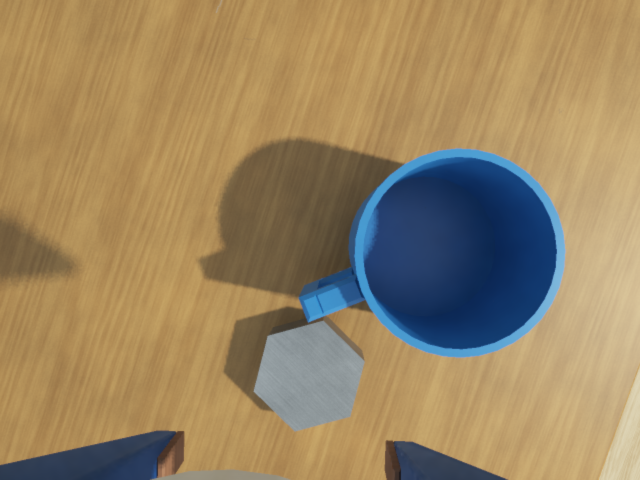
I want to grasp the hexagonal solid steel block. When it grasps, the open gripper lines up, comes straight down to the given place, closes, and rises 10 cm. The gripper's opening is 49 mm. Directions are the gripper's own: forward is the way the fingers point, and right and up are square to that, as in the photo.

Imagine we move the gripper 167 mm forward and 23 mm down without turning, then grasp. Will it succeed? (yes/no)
no
